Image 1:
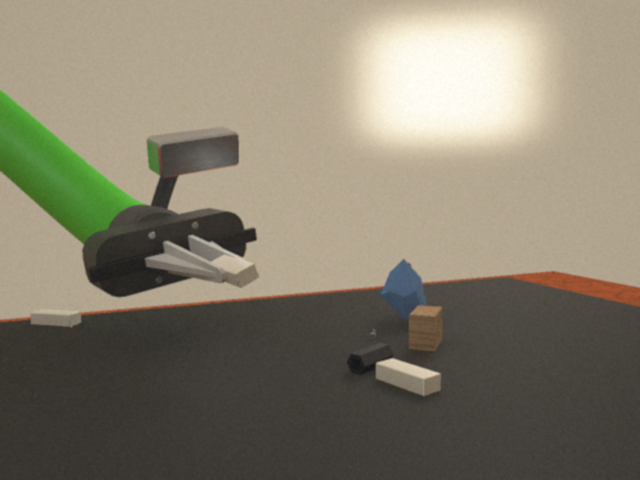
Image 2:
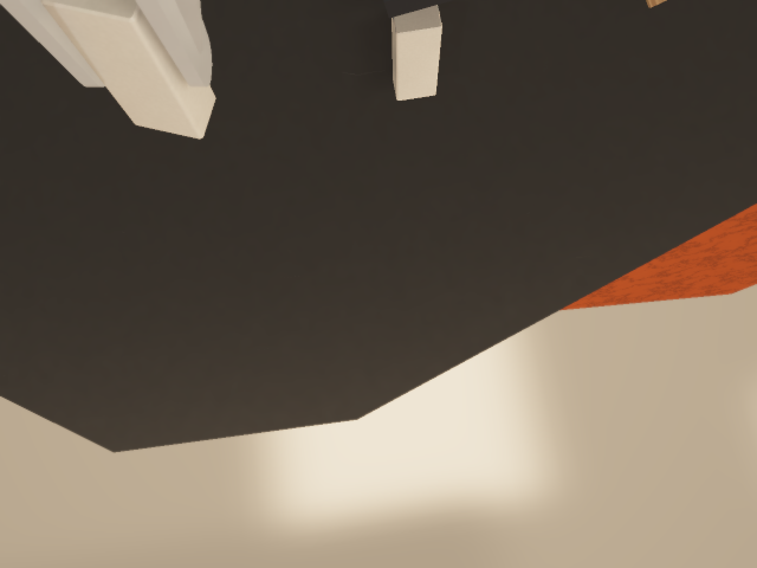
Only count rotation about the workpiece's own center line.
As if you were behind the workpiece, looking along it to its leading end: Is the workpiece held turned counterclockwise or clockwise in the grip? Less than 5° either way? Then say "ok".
clockwise
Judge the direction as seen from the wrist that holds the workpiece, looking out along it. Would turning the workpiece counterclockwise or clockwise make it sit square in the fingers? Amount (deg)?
counterclockwise, 13°
